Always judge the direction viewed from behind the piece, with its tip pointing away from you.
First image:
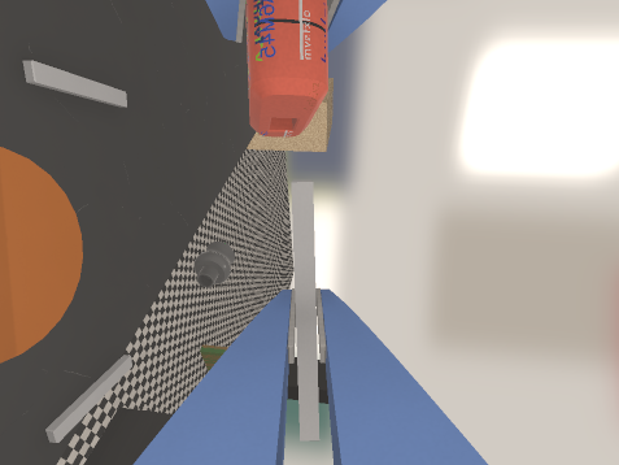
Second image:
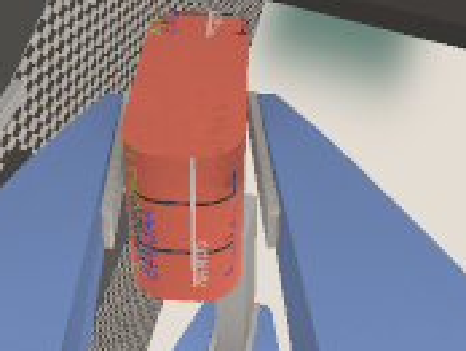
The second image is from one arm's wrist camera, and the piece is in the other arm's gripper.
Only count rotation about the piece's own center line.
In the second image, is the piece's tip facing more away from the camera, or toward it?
Toward
